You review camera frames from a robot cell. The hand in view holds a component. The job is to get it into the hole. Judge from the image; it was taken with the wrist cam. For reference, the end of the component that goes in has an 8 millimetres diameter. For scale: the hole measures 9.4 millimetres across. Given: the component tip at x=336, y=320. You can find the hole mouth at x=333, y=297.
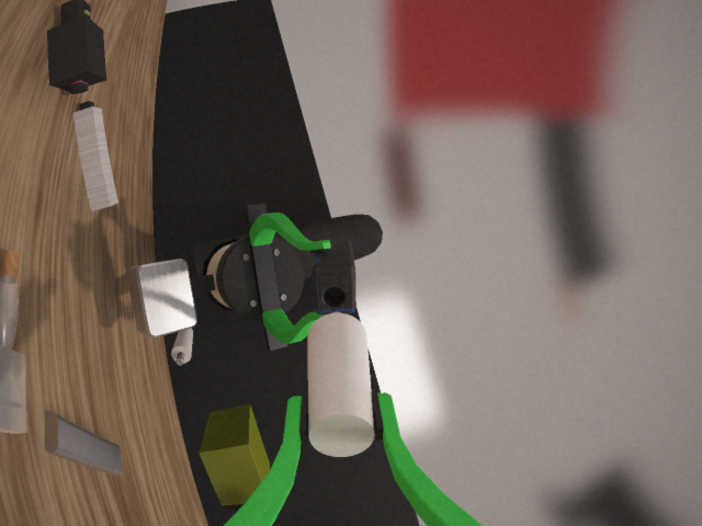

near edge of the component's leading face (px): x=336, y=311
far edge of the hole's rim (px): x=333, y=307
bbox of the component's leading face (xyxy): [326, 311, 346, 328]
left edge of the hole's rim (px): x=323, y=297
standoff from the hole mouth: 22.8 mm
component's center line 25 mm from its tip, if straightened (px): x=336, y=350
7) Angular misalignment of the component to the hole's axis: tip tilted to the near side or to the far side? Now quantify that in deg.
5.4° to the near side
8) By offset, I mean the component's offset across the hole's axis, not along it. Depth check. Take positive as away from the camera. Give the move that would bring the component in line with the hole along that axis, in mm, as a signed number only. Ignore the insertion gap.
-0.8
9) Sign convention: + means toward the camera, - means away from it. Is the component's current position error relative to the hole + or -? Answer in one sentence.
The error is -.
